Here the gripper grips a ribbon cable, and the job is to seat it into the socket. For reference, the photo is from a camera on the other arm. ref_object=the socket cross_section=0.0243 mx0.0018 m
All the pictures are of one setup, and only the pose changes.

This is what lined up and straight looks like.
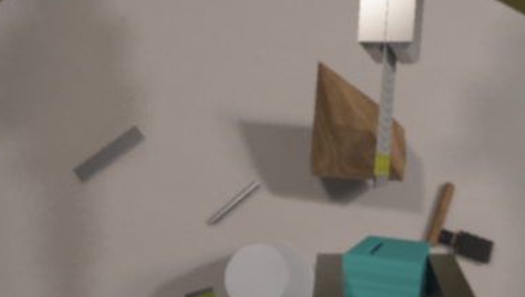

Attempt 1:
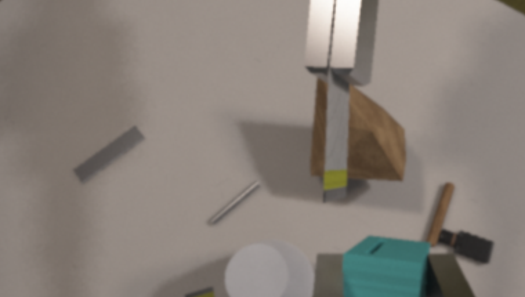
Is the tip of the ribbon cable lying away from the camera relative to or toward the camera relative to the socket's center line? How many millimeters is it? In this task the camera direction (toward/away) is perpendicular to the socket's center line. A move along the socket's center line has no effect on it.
away, 12 mm
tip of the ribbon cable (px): (335, 199)
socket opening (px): (376, 246)
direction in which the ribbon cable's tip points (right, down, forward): [-0.04, 1.00, -0.03]

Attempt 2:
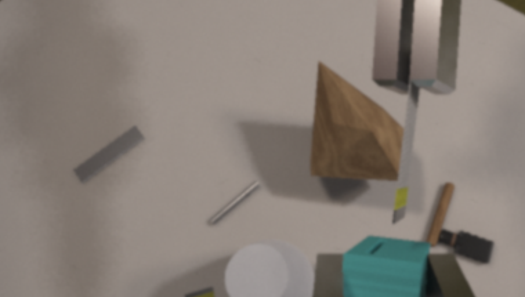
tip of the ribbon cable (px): (399, 220)
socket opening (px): (376, 246)
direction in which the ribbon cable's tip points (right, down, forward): [-0.12, 0.99, -0.03]

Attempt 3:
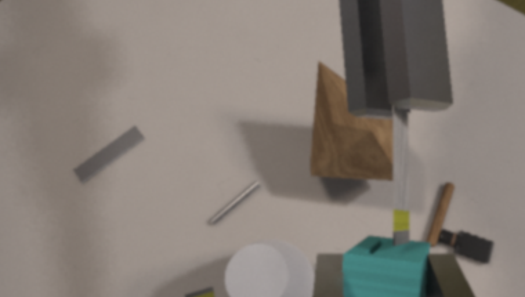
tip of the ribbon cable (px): (402, 244)
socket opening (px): (376, 246)
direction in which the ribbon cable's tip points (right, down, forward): [-0.01, 0.99, -0.16]

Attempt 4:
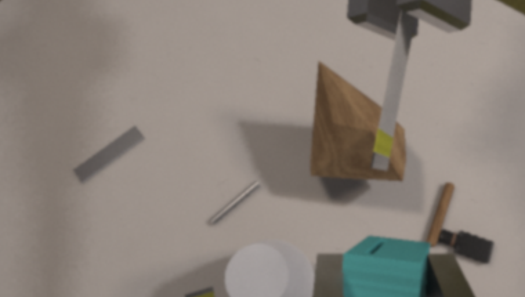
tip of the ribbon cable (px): (379, 169)
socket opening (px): (376, 246)
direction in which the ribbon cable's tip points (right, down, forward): [-0.19, 0.98, -0.04]

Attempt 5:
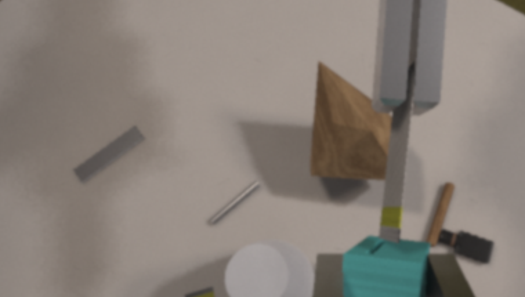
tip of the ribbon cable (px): (388, 240)
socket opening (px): (376, 246)
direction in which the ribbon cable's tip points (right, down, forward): [-0.12, 0.98, -0.16]

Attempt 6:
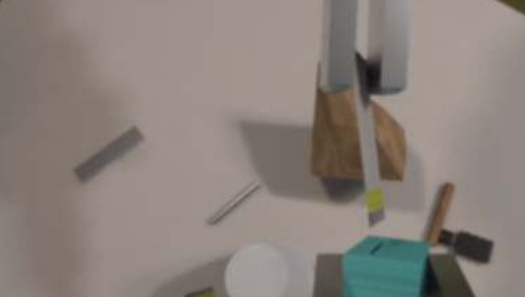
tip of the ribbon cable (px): (378, 222)
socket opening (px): (376, 246)
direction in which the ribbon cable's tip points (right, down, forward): [0.11, 0.99, -0.09]

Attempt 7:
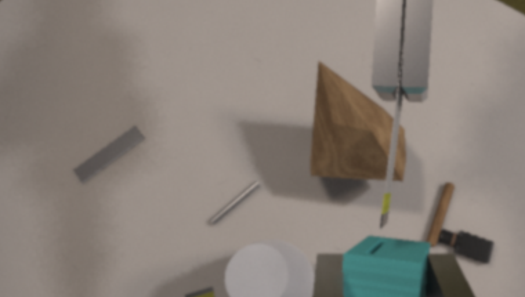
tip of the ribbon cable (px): (383, 225)
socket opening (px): (376, 246)
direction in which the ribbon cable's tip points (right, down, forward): [-0.13, 0.99, -0.08]
